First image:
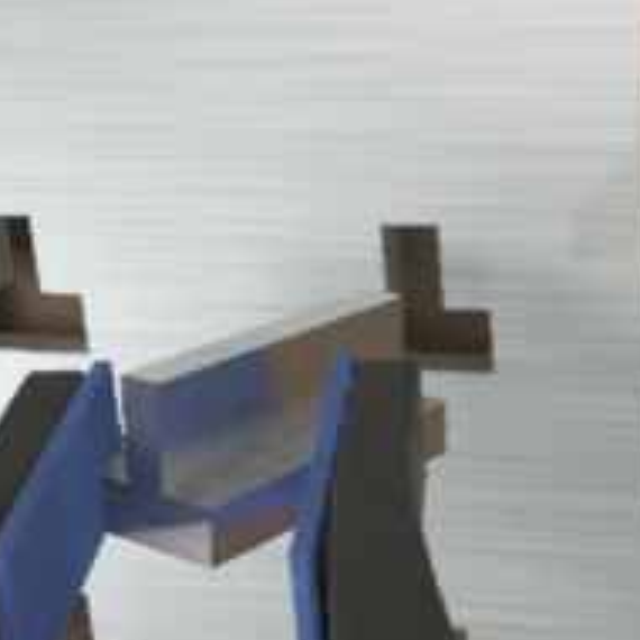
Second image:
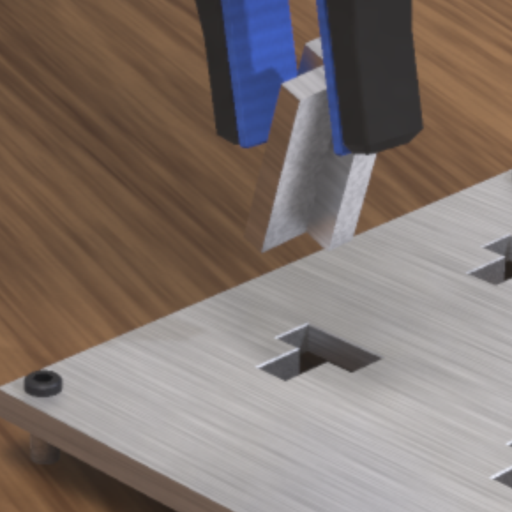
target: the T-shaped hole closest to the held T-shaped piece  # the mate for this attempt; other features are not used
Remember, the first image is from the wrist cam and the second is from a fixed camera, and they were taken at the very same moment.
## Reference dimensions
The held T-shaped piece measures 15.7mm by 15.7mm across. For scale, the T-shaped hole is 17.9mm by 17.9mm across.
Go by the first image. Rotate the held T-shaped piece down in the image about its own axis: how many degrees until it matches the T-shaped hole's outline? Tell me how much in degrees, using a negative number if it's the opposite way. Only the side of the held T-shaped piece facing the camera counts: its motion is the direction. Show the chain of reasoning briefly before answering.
Across its tip, its midline runs from (384, 292) to (386, 437)
Matched to the T-shaped hole, that would run from (382, 291) to (388, 437)
So it's rolled about 1° down in the image
Answer: -1
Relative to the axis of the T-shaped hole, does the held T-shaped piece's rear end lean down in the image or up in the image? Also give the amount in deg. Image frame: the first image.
4° up
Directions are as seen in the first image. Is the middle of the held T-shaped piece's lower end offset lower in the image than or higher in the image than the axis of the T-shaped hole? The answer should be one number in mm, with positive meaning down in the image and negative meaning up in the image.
-1.4
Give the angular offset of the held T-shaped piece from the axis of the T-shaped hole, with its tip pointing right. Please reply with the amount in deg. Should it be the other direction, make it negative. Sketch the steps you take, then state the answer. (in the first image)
Tip at (385, 365)
30 mm back along its center line: (173, 451)
If it were straight, that would be at (274, 495)
The difference has a component of 109.5 px left
At about 10.63 px/mm, that's 109.5 / 10.63 = 10.3 mm
Its rear end leans asin(10.3 / 30) = 20° that way, so its tip points right
Answer: 20
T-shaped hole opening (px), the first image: (414, 299)
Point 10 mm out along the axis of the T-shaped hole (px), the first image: (387, 329)
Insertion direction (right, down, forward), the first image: [0.26, -0.32, 0.91]
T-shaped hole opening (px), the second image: (308, 356)
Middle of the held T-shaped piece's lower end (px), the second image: (287, 228)
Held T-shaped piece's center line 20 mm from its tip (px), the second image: (310, 139)
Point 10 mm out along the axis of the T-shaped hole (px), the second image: (309, 304)
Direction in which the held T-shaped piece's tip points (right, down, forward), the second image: [-0.13, 0.70, 0.71]
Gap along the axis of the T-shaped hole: 23.0 mm
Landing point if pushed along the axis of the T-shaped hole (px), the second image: (285, 350)
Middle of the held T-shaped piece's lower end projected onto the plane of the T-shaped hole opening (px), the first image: (449, 291)
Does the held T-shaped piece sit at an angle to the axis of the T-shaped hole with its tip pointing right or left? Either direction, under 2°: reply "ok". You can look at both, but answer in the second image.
Left
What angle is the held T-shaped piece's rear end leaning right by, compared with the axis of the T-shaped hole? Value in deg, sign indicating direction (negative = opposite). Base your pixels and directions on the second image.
10
